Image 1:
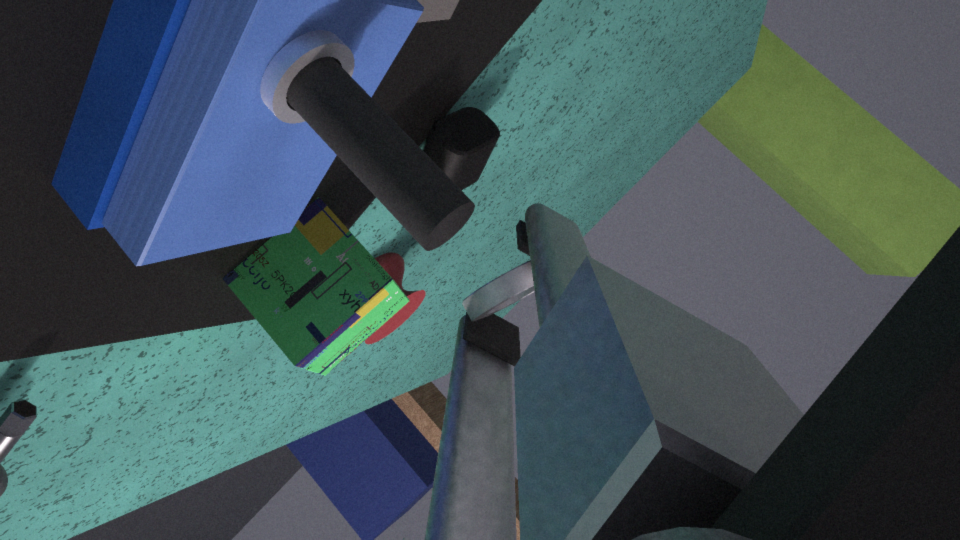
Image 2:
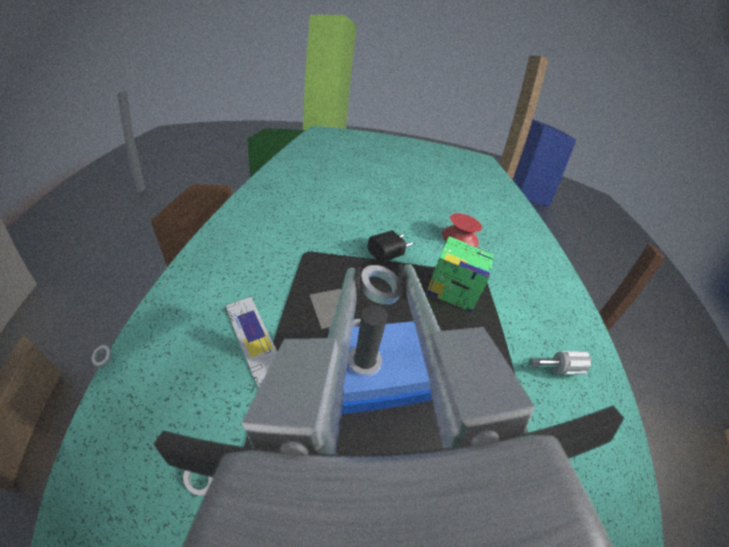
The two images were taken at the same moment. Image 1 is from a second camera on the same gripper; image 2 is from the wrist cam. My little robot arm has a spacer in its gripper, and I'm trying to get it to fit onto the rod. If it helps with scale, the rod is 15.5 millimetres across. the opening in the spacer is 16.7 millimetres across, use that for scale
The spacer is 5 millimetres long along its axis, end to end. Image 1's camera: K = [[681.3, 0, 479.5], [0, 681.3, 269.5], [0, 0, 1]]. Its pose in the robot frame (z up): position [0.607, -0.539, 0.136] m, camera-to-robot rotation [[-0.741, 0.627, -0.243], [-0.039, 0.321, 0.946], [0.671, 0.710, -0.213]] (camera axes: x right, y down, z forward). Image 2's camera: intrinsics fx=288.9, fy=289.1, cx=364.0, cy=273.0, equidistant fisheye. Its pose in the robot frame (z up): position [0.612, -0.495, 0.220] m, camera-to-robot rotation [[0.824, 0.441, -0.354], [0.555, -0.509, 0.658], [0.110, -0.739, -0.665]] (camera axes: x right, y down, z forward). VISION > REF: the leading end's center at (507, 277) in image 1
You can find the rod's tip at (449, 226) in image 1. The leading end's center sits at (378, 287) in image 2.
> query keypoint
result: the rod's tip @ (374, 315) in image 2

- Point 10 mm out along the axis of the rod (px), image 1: (479, 257)
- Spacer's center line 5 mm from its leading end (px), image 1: (518, 296)
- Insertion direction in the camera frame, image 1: [-0.67, -0.71, 0.21]
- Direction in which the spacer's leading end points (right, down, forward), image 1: [-0.47, -0.87, 0.13]
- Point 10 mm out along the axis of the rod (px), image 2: (377, 303)
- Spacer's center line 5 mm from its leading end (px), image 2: (382, 281)
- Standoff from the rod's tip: 1.69 cm
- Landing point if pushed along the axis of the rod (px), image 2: (374, 307)
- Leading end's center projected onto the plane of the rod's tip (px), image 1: (459, 227)
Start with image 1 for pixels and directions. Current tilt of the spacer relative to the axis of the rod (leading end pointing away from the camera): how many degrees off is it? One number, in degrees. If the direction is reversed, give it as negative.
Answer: -4.3
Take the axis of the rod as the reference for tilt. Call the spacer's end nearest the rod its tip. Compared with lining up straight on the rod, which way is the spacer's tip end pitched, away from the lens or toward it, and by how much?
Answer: Toward the lens, 4.3°
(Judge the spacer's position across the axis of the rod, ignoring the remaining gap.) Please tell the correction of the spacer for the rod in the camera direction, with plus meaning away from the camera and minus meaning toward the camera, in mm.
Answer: -5.7 mm
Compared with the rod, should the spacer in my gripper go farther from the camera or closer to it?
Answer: It should go closer to the camera.
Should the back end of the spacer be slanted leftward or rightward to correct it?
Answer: It should be slanted rightward.
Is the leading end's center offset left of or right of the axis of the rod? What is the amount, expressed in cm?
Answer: 0.16 cm right
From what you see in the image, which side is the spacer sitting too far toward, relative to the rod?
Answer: The right
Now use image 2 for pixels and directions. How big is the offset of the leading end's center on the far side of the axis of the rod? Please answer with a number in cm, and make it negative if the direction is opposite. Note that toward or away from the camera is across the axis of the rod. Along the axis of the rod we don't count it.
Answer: 0.59
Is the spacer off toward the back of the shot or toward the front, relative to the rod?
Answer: Toward the back
